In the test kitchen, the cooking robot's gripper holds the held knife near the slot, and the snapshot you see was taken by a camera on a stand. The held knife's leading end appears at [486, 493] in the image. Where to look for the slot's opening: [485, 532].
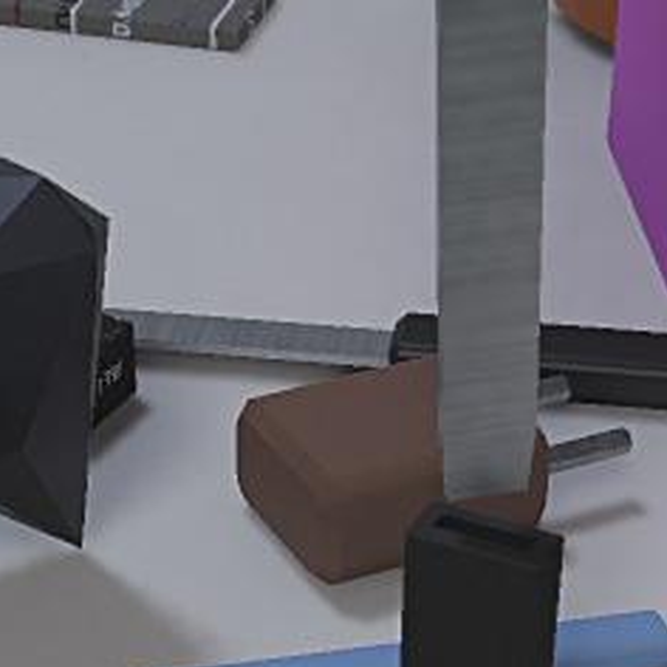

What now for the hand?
Swing the held knife's tail end 3 degrees right, pivoting on its lower end. Turn it 38 degrees clockwise, as seen from its tail end. Shift the held knife 1.5 mm to the near side. Then push it straight in.
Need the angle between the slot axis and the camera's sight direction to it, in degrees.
58
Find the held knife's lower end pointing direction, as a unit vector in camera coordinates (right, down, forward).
[0.03, 0.75, 0.66]
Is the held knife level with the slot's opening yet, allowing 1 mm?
No
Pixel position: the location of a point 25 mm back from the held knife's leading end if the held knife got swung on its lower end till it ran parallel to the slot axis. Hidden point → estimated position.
[500, 281]
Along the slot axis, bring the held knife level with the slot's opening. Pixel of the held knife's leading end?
[484, 525]
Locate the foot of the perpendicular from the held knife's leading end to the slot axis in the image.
[487, 501]
